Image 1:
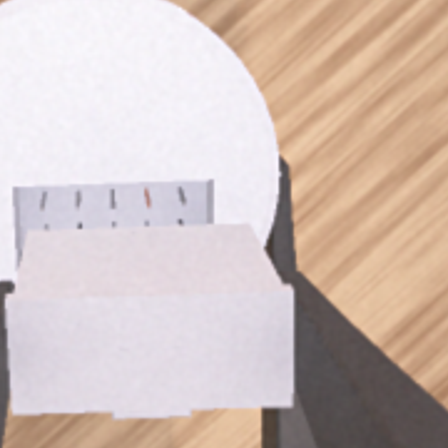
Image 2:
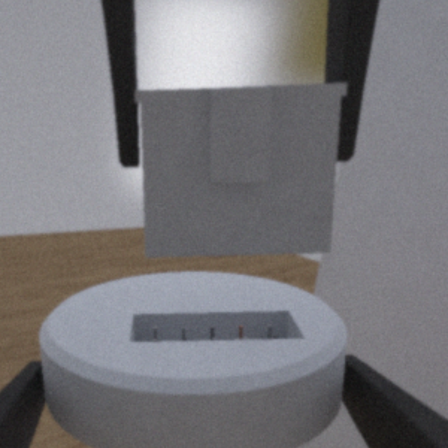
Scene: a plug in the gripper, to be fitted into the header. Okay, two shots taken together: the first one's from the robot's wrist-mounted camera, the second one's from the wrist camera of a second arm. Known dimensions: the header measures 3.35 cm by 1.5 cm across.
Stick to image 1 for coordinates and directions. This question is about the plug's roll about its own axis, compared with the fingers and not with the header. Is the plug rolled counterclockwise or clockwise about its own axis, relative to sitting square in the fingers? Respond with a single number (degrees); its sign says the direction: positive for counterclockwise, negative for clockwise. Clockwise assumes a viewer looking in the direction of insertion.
0

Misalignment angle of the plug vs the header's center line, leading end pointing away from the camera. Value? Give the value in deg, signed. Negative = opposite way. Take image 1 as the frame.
0

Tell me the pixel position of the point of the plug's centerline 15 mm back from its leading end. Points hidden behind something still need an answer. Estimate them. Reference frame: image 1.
(144, 310)

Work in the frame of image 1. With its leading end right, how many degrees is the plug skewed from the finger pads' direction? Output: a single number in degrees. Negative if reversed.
0

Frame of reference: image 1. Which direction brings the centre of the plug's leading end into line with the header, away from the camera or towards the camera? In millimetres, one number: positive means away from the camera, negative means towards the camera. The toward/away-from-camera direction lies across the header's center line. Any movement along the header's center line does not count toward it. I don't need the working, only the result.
-2.2

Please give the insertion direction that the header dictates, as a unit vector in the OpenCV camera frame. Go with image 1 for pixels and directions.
[0.02, -0.22, 0.98]

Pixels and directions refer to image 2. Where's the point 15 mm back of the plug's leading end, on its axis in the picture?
(233, 166)

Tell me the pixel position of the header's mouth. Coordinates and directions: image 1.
(114, 226)

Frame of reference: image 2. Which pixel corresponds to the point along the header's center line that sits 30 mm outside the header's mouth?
(214, 177)

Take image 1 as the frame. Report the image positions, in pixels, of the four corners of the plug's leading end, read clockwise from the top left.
(27, 230), (249, 222), (249, 314), (32, 321)

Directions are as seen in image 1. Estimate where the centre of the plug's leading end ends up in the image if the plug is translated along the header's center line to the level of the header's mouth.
(134, 237)

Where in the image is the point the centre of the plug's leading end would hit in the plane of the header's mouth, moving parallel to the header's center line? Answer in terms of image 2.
(231, 329)

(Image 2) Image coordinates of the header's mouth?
(213, 325)

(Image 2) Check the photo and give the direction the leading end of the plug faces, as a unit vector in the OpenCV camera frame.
[0.03, 0.95, 0.31]

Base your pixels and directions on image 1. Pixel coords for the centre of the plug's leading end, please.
(139, 272)

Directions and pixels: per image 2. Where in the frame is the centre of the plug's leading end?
(232, 245)

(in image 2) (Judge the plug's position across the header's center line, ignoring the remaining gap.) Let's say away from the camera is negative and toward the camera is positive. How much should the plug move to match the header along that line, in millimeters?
-1.6 mm

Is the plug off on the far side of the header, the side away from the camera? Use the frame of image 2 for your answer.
No
